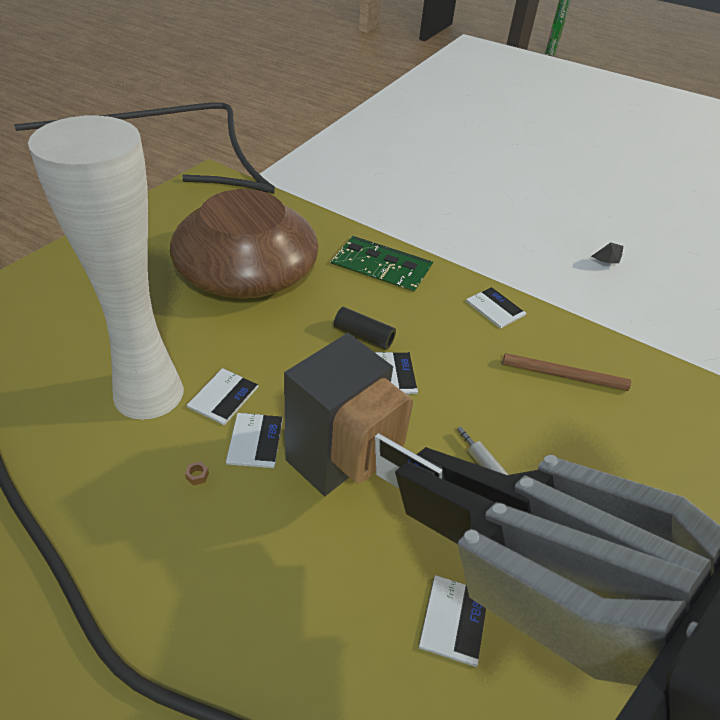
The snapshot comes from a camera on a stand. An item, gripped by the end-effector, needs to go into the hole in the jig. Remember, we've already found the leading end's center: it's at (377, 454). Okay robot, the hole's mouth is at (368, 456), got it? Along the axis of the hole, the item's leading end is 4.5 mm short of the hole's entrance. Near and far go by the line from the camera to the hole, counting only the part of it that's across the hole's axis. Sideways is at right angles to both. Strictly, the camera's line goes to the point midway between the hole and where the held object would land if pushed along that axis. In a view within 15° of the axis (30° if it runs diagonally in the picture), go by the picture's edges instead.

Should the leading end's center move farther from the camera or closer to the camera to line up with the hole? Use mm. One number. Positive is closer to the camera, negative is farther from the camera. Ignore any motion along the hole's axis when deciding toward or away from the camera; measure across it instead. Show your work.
Leading end at (377, 454), hole at (368, 456)
Gap along the axis ≈ 4.5 mm
Pushed straight in, it lands at (369, 448)
Its miss has a component of 4.9 px closer to the camera
Scale that way ≈ 0.86 px/mm
Offset = 4.9 / 0.86 = 5.7 mm
Answer: -5.7
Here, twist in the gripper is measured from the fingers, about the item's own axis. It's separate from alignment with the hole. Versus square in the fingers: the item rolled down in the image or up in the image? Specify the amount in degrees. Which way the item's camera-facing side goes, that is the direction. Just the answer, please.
down, 1 deg
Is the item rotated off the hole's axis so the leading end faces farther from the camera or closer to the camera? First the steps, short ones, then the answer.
Leading end at (377, 454)
10 mm back along its center line: (395, 465)
If it were straight, that would be at (394, 468)
The difference has a component of 0.7 px closer to the camera
At about 0.79 px/mm, that's 0.7 / 0.79 = 0.9 mm
Its back end leans asin(0.9 / 10) = 5° that way, so its leading end points farther from the camera
Answer: farther
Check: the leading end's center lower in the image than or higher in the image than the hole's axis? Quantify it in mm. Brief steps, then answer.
Leading end at (377, 454), hole at (368, 456)
Gap along the axis ≈ 4.5 mm
Pushed straight in, it lands at (369, 448)
Its miss has a component of 7.4 px up in the image
Scale that way ≈ 2.34 px/mm
Offset = 7.4 / 2.34 = 3.2 mm
Answer: higher, 3.2 mm
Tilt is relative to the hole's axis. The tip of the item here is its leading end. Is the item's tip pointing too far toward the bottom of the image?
Yes
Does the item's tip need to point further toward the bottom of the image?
No
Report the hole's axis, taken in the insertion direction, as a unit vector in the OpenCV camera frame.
[-0.71, -0.54, 0.46]
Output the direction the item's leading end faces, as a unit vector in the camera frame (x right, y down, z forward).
[-0.76, -0.38, 0.52]
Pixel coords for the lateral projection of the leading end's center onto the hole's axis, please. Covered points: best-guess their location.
(375, 463)
